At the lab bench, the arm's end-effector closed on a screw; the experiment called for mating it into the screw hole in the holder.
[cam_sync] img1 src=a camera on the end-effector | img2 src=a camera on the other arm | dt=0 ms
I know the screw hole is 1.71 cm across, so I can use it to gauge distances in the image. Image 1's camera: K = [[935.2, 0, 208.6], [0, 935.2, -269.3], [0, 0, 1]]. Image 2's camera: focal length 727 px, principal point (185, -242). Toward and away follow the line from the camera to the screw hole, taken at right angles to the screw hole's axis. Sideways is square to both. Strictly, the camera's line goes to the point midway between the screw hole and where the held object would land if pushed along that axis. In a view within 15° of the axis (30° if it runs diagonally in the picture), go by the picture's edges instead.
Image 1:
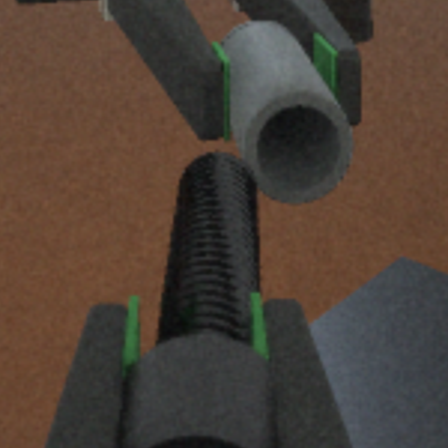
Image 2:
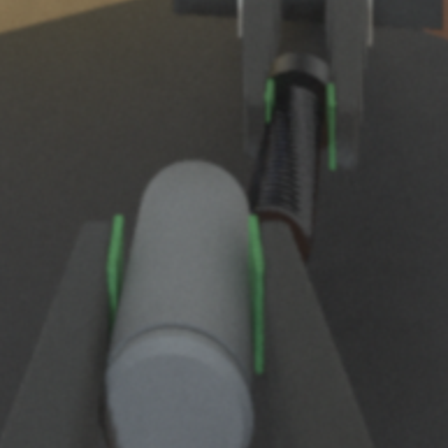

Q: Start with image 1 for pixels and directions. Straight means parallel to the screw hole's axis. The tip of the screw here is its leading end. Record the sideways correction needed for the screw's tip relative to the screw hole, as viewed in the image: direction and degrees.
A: Left, 9°
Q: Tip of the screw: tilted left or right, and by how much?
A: Right by 9°
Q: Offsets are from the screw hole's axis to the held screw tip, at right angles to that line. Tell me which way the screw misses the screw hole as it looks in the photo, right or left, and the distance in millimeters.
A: Left, 18 millimeters
